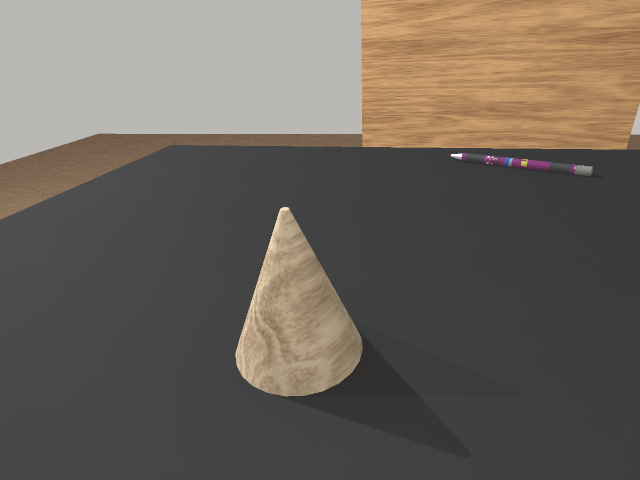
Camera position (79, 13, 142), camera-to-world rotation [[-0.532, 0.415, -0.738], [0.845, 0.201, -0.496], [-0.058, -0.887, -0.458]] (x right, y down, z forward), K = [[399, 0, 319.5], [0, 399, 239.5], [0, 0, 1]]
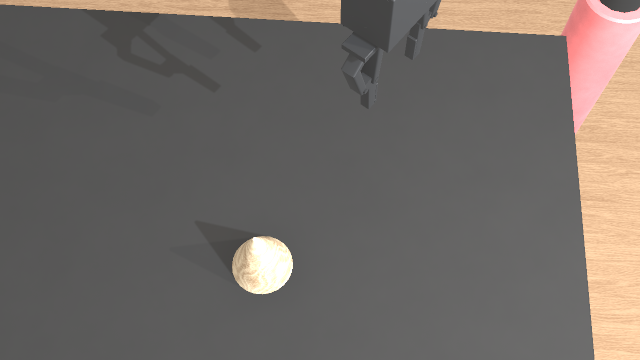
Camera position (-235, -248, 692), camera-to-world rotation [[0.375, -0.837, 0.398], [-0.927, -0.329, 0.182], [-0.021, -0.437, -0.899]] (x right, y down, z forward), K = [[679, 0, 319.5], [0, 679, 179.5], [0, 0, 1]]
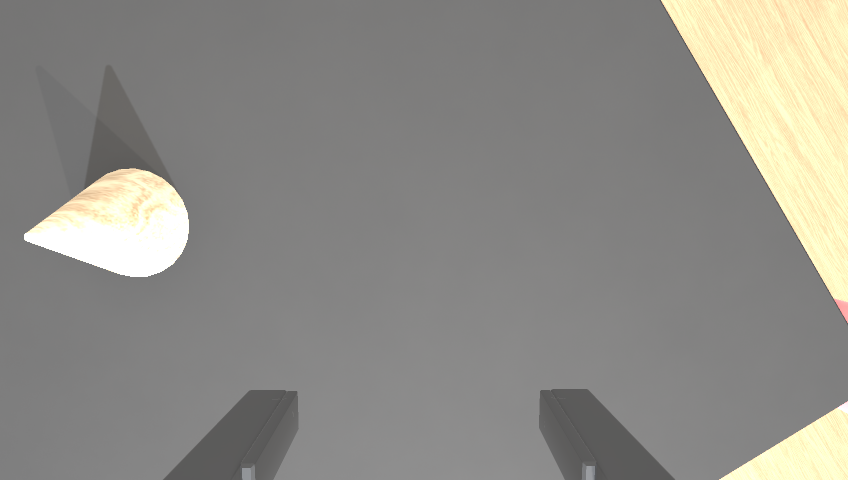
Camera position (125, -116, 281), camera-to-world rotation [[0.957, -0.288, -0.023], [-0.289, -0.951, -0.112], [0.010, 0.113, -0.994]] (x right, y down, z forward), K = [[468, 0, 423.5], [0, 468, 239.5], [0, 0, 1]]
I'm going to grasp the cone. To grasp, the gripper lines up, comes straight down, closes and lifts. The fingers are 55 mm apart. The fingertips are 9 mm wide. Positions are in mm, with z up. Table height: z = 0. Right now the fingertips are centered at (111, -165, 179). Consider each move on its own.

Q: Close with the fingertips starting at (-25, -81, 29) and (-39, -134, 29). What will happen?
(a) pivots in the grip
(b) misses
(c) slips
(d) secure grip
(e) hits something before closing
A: e

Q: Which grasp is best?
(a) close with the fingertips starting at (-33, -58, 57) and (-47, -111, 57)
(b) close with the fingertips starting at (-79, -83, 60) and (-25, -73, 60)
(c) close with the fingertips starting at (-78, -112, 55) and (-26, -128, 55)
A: (a)

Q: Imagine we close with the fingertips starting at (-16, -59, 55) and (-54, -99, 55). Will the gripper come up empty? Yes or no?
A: No

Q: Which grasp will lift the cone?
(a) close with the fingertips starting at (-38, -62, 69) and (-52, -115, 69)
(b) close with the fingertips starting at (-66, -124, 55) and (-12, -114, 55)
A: (a)
